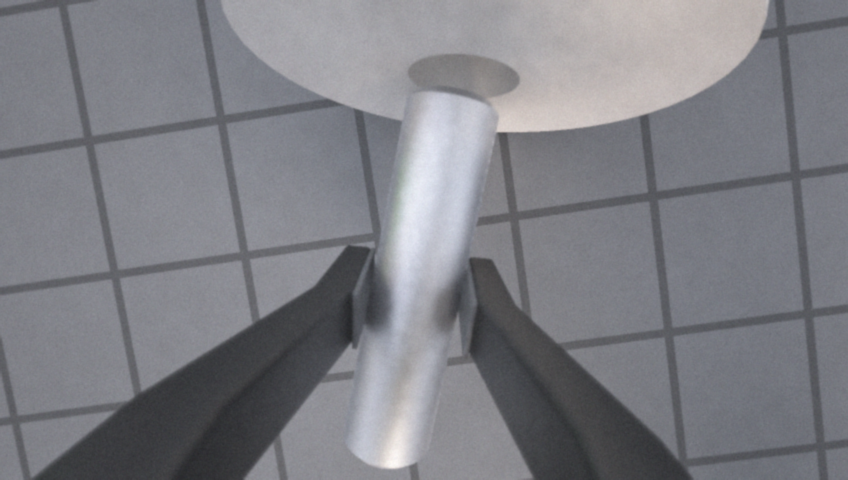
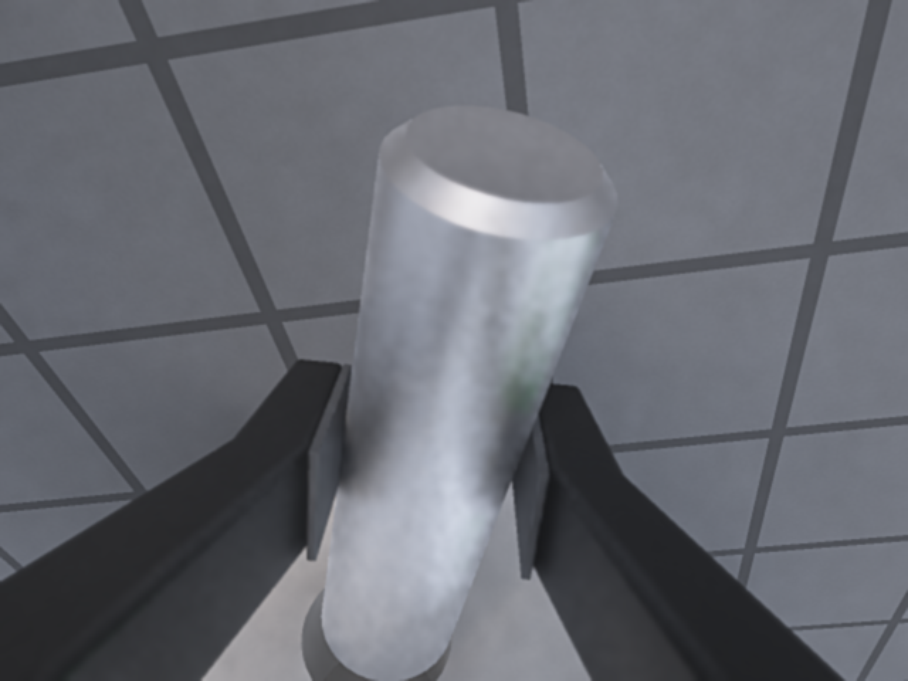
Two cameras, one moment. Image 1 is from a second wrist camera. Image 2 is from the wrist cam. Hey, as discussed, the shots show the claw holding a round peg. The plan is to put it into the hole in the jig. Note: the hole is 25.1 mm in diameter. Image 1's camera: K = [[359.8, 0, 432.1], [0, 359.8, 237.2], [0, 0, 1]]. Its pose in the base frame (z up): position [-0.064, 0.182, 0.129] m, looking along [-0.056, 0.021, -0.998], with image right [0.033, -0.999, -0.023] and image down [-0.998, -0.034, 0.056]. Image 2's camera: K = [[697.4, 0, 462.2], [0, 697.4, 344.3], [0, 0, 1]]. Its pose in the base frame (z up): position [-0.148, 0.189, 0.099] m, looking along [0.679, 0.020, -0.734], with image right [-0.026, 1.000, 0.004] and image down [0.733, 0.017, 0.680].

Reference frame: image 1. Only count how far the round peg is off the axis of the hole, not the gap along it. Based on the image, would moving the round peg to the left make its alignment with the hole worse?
Yes

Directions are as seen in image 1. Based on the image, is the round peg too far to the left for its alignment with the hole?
Yes

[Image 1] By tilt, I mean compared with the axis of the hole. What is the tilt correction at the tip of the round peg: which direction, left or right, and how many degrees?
Left, 6°

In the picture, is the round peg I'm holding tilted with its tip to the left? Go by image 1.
No

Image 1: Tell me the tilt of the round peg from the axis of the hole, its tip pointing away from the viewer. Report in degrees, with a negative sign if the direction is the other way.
-1

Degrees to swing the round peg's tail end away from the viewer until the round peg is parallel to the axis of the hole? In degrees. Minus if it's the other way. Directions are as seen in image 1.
-1

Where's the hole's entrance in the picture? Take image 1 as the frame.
[463, 79]

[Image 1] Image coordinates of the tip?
[454, 100]

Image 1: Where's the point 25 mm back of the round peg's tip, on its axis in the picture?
[432, 208]

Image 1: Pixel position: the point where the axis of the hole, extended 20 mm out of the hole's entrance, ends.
[454, 168]

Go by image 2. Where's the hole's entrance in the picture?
[377, 632]

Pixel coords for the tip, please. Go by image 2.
[387, 620]

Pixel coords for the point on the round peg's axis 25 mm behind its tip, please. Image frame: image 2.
[408, 533]

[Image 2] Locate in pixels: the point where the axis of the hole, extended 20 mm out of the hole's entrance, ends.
[379, 572]

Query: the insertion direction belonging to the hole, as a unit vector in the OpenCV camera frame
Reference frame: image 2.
[-0.09, 0.73, 0.68]

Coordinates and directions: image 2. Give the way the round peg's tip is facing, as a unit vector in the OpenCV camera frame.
[-0.19, 0.74, 0.65]

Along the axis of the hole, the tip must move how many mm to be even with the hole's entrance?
4.8 mm

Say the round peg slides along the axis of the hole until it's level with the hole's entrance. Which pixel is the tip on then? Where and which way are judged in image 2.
[386, 633]

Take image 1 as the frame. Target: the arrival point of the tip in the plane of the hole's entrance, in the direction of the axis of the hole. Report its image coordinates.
[456, 78]
